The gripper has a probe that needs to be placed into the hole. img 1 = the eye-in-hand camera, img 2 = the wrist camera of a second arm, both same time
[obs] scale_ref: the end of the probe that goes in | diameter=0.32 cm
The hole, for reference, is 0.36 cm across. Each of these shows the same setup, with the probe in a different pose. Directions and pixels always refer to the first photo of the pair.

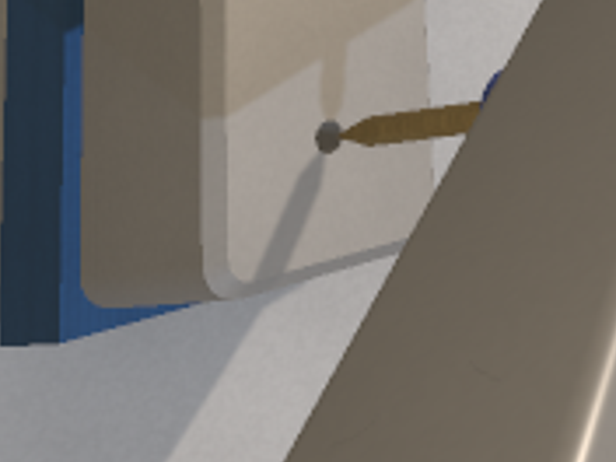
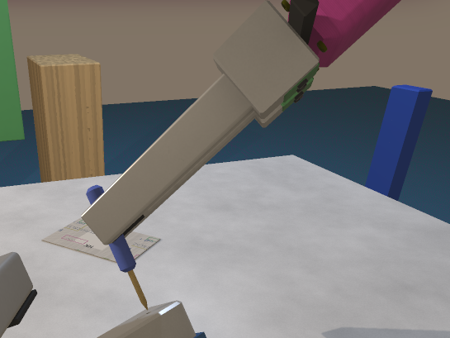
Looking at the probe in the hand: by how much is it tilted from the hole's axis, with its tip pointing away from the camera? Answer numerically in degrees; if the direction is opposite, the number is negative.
0.0
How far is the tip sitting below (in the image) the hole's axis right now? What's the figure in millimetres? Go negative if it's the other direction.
0.0
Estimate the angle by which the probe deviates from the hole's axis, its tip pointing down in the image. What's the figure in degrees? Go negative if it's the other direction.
0.0

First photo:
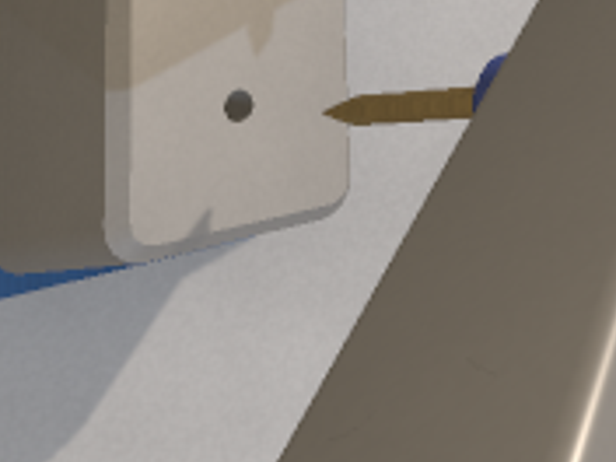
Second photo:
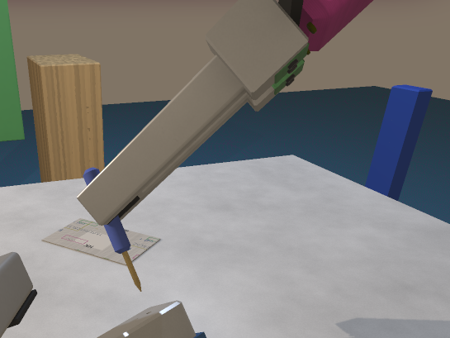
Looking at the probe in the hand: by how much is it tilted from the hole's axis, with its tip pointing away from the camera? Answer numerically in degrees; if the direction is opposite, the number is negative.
-2.1
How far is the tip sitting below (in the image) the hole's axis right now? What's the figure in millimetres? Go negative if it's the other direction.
2.2
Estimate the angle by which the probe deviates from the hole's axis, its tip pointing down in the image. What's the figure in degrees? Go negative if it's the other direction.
-3.1

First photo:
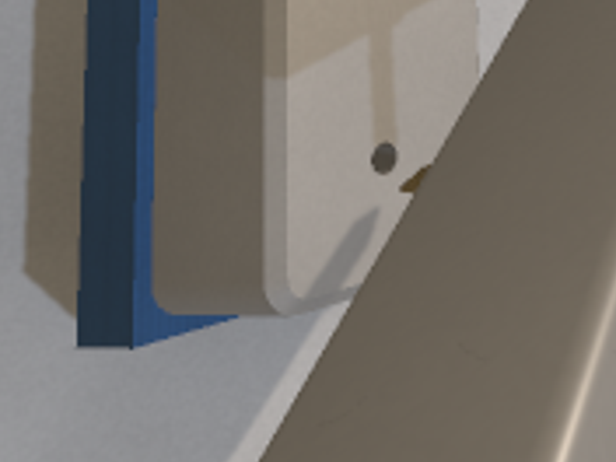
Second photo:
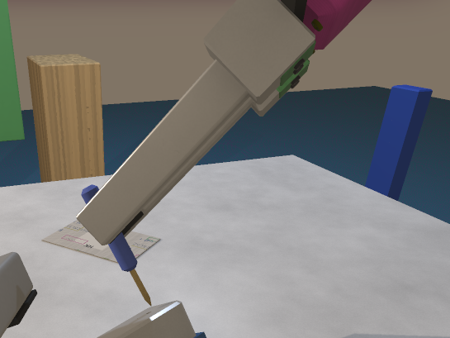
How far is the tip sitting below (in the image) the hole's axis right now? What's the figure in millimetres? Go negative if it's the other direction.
3.6

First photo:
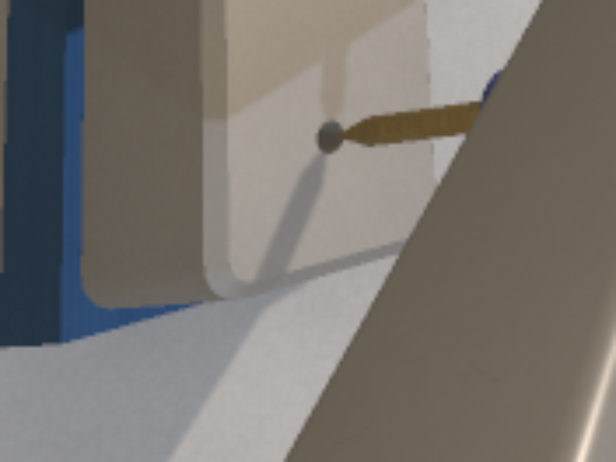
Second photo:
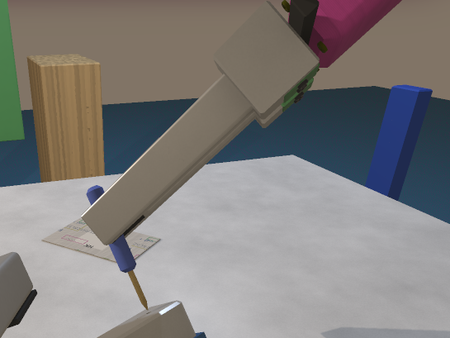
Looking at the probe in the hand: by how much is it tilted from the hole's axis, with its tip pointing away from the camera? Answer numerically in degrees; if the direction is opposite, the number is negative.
0.0
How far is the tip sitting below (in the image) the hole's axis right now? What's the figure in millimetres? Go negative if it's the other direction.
0.0
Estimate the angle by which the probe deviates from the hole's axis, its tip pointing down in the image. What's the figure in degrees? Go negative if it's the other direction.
-0.1
